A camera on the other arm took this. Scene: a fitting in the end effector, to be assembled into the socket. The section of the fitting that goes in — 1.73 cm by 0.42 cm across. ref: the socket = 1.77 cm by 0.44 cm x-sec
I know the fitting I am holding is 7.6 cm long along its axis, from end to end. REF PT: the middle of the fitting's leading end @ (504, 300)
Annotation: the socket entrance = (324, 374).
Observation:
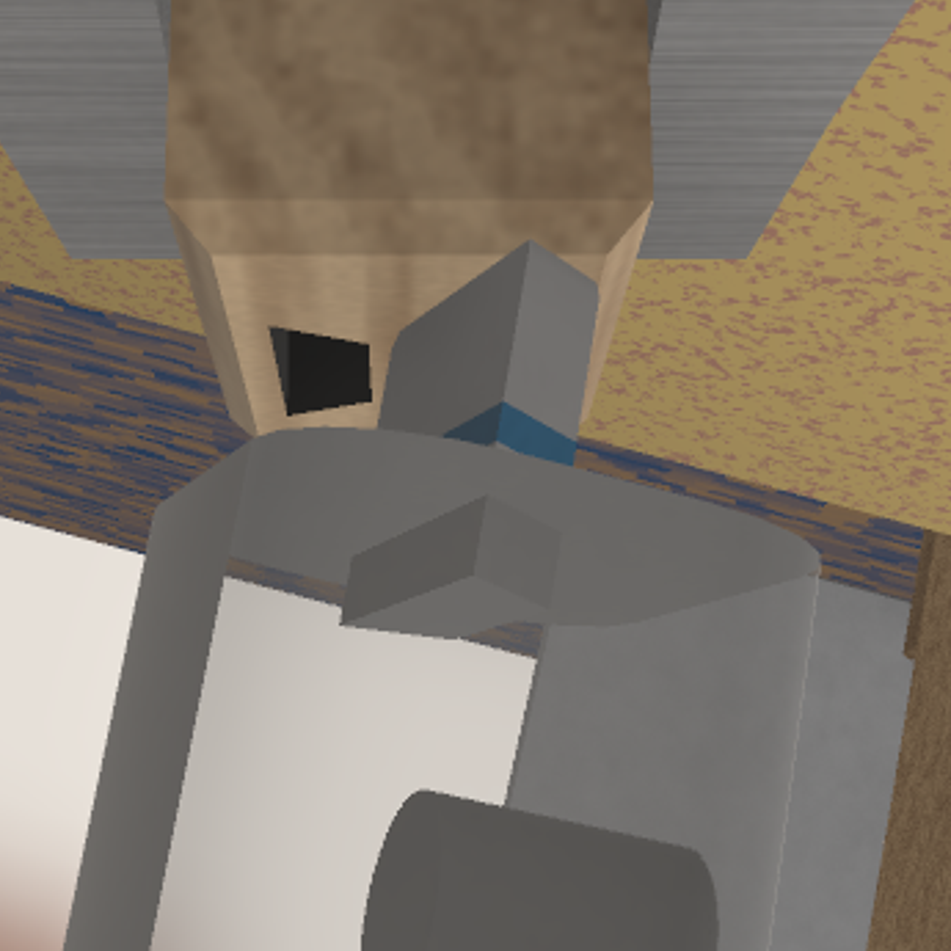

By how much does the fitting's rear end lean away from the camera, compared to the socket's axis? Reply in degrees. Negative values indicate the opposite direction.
-1.3

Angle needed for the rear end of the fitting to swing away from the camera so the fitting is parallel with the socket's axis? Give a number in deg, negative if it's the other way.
1.3

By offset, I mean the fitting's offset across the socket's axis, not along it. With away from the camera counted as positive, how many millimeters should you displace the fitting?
16 mm

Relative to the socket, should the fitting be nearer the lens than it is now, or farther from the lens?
Farther

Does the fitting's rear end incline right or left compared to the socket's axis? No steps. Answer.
Left

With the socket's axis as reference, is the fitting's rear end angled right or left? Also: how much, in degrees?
10.2° left

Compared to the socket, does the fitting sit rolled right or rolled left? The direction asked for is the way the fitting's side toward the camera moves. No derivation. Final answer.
Right
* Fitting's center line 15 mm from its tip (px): (442, 660)

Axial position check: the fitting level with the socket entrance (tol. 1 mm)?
Yes
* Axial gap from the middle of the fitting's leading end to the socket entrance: 1 mm
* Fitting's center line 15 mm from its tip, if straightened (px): (509, 668)
